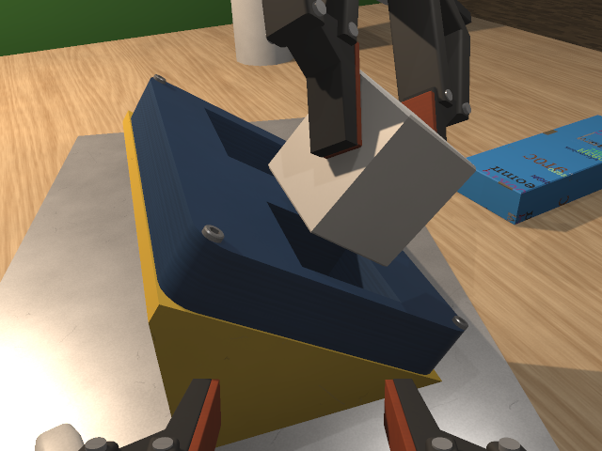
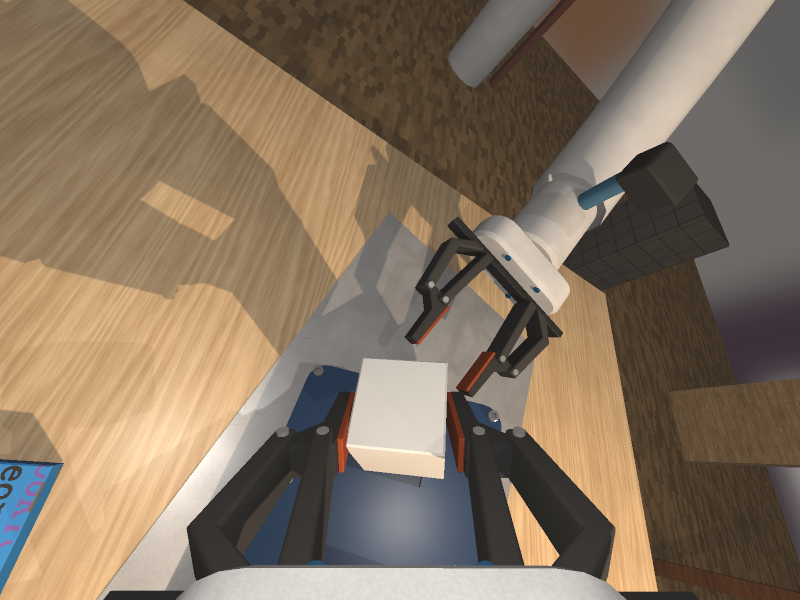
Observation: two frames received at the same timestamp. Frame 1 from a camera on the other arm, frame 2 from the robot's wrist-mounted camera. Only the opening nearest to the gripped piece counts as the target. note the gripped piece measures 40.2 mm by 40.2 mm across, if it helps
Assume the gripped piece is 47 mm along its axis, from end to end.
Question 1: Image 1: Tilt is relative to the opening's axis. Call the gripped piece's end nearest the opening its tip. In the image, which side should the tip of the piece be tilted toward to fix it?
Right

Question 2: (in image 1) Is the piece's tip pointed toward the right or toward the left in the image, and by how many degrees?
Toward the left, 7°

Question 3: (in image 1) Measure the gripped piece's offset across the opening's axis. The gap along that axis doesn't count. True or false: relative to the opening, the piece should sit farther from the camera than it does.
True

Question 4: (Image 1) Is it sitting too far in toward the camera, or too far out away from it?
Too far in toward the camera

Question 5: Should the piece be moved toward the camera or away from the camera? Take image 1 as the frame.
away from the camera

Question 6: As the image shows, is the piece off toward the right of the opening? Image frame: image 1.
No
